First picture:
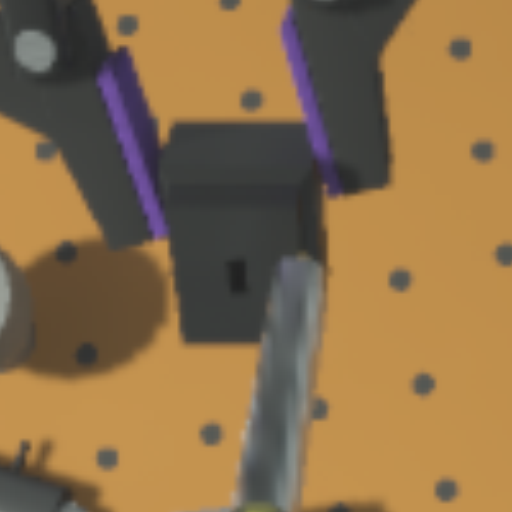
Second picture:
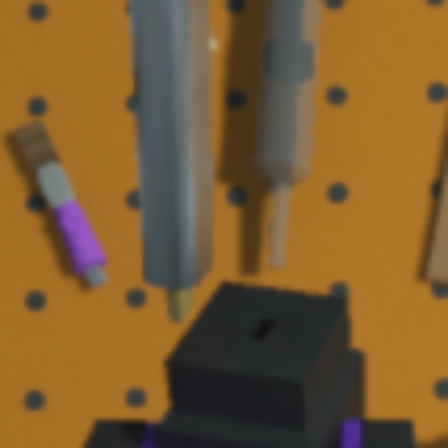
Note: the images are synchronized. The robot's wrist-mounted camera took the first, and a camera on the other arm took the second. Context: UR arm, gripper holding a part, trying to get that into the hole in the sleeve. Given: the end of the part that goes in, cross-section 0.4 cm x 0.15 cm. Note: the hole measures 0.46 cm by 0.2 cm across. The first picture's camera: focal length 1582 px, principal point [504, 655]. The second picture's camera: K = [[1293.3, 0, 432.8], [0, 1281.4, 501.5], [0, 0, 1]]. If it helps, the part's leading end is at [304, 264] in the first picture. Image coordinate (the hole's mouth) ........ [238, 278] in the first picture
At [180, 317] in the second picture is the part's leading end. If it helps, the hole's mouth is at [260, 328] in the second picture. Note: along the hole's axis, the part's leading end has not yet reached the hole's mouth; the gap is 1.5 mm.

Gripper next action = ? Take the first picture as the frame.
Swing the part's back end 6° nearer to the camera, pivoting on its tip. Shift the part 8 mm to the left and 4 mm further from the camera. Then slide it straight in.
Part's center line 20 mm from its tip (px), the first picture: [289, 364]
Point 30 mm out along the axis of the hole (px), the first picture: [212, 410]
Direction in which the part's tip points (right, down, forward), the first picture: [0.00, -0.72, 0.69]
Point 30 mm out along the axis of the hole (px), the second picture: [242, 63]
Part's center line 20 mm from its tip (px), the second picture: [174, 140]
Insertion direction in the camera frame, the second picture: [-0.03, 0.77, 0.63]
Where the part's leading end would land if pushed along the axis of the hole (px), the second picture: [182, 329]
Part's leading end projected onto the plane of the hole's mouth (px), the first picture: [305, 259]
